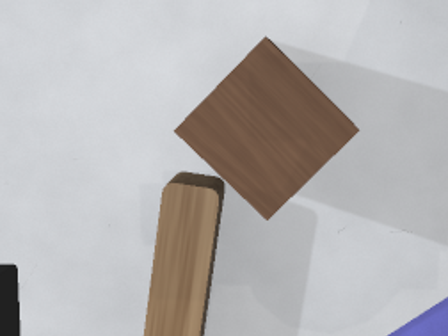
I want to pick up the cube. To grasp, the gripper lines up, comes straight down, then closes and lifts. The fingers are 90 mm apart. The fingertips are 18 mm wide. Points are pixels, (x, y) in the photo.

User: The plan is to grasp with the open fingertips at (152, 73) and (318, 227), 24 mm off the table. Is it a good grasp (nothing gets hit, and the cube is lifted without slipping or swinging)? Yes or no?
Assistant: Yes
